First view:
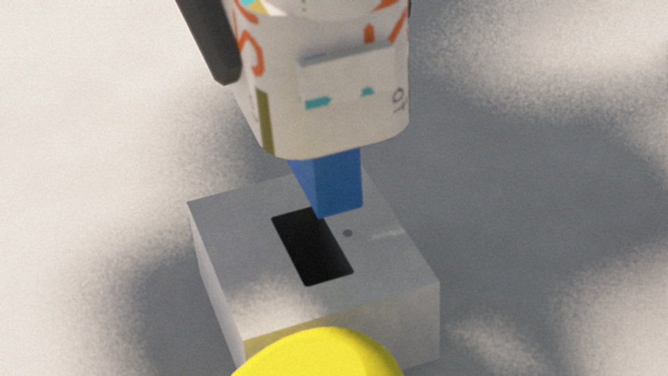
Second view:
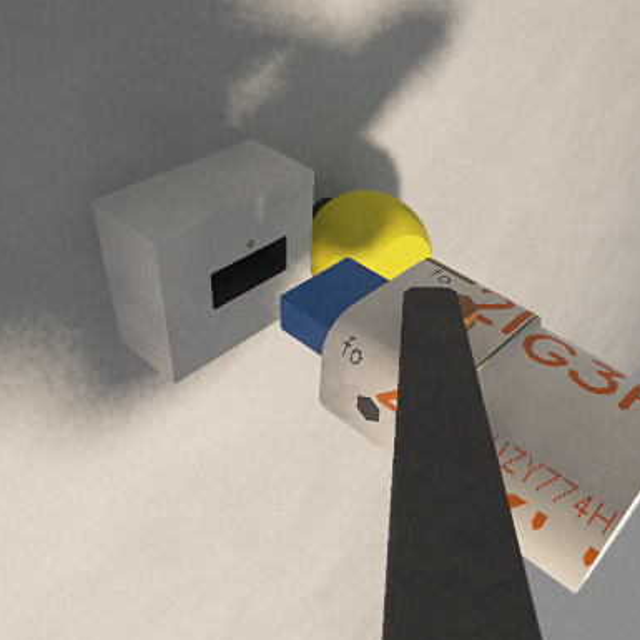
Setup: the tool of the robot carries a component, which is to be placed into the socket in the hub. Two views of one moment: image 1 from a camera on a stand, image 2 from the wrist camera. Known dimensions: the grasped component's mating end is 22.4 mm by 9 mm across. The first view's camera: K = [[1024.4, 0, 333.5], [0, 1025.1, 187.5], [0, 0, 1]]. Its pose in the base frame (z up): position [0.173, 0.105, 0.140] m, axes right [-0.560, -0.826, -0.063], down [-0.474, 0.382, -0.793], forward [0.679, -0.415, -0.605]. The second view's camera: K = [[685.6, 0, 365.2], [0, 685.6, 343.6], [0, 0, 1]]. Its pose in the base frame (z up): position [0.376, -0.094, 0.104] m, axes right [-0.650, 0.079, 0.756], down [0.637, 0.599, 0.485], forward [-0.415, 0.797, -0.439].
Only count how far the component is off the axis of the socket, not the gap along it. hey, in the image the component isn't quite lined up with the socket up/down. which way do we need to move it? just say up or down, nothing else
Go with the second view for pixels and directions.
down

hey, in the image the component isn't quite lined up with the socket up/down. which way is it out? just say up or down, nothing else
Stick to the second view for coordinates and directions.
up

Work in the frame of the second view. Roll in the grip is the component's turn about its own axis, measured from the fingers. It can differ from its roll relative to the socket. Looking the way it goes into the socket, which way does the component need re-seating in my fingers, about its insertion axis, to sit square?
Counterclockwise

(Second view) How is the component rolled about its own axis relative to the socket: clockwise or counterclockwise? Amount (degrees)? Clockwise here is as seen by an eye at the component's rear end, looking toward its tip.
clockwise, 1°

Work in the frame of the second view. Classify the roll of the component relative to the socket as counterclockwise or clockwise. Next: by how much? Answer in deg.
clockwise, 1°

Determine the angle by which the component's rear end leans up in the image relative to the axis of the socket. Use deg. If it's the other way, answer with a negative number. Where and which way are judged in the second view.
0
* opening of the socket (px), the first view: (310, 244)
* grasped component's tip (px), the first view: (321, 181)
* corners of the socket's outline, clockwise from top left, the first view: (269, 217), (316, 204), (355, 273), (305, 288)
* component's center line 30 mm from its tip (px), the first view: (309, 46)
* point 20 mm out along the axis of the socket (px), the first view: (303, 166)
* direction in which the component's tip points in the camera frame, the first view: [0.06, 0.79, 0.61]
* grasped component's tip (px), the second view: (313, 290)
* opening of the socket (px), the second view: (251, 271)
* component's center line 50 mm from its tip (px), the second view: (496, 405)
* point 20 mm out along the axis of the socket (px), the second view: (311, 310)
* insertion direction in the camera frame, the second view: [-0.76, -0.49, 0.44]
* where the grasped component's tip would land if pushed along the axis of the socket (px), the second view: (260, 257)
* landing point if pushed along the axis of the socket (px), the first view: (327, 250)
